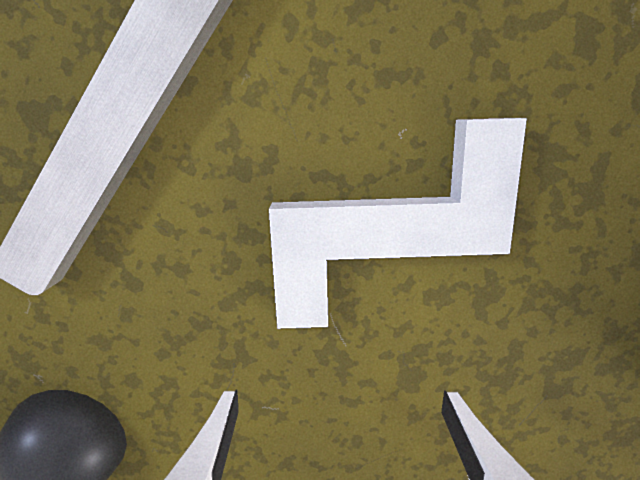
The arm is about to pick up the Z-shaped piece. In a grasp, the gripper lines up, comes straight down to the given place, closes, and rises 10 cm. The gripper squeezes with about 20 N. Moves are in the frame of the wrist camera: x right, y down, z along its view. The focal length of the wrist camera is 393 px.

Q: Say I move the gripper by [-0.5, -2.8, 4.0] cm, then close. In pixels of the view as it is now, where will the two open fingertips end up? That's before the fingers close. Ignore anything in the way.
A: [245, 303] and [404, 304]

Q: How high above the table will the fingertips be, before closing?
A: 0.8 cm

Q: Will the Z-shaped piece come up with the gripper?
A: Yes.

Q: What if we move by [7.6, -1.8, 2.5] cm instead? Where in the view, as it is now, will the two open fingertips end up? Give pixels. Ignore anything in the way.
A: [431, 333] and [603, 334]

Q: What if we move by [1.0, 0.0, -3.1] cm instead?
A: [251, 445] and [512, 446]
